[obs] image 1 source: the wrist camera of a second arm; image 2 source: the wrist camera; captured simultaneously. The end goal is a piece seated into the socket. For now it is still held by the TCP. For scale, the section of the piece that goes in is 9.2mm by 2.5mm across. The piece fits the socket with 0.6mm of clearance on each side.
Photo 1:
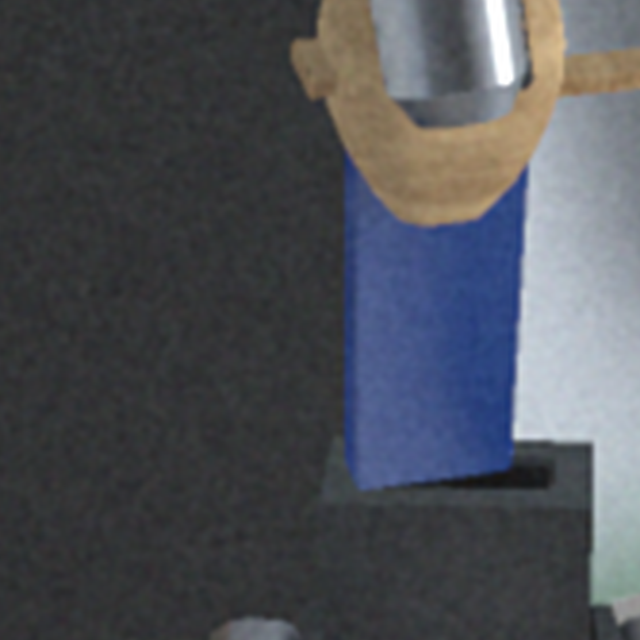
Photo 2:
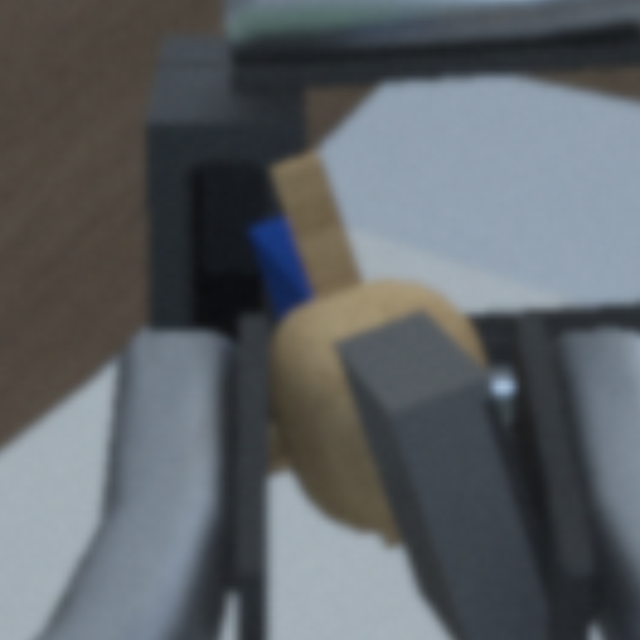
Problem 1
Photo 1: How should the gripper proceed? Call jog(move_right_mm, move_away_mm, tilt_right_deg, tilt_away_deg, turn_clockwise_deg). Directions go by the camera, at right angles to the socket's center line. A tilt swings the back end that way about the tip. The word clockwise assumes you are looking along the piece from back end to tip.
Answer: jog(1.8, 3.7, -2, 10, 18)
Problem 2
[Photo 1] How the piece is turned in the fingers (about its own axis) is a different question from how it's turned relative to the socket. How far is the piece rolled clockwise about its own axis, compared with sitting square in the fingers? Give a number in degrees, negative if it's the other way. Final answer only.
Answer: -18
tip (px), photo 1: (428, 467)
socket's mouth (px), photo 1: (459, 471)
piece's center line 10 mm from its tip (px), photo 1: (432, 314)
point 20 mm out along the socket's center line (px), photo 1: (461, 133)
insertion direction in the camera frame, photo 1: [0.02, 0.85, 0.53]
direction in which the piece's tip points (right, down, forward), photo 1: [-0.01, 0.74, 0.67]
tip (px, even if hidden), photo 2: (293, 294)
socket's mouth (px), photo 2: (227, 258)
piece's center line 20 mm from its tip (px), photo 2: (363, 380)
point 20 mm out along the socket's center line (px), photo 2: (221, 354)
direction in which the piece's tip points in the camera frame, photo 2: [-0.21, -0.27, 0.94]
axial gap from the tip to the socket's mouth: 2.0 mm
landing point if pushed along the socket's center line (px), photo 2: (293, 285)
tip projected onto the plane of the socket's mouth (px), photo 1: (428, 499)
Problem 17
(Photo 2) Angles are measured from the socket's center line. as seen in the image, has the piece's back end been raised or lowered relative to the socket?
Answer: it's been raised.
